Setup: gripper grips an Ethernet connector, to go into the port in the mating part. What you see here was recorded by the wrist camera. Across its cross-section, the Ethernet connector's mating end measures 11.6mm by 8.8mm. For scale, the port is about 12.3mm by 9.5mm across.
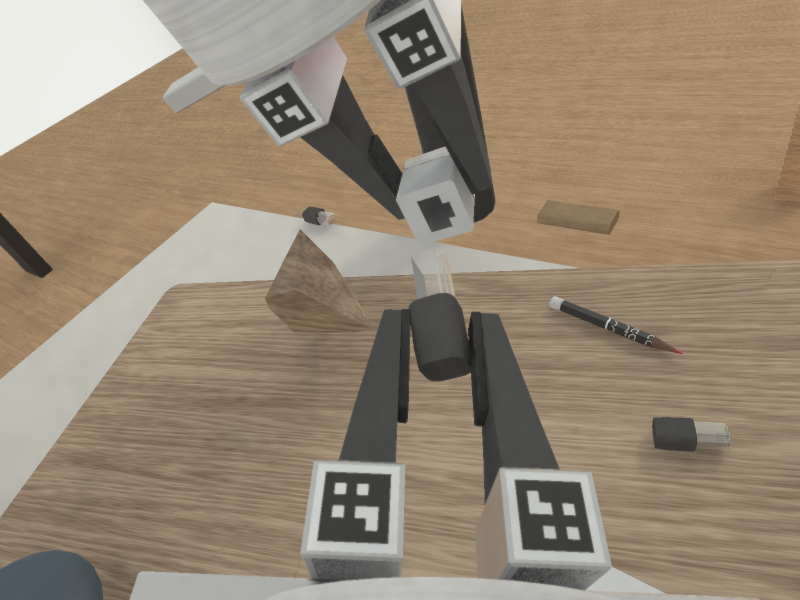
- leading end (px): (428, 262)
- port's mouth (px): (434, 214)
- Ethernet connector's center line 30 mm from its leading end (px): (443, 357)
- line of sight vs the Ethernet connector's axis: 56.3 deg
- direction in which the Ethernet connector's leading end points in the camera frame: [-0.10, -0.85, 0.51]
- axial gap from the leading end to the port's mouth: 19.8 mm
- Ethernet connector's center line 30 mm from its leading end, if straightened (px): (417, 339)
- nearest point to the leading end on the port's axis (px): (429, 253)
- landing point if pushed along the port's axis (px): (434, 223)
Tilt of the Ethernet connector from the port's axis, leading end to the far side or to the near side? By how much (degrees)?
near side, 15.1 deg
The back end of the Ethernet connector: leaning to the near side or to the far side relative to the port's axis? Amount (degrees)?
far side, 15.1 deg
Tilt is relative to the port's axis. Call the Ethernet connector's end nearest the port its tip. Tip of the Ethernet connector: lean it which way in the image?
Right
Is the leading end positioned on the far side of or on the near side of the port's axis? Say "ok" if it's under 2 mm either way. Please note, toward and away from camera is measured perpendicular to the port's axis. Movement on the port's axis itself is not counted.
far side
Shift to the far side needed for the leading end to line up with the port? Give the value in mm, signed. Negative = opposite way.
-3.4
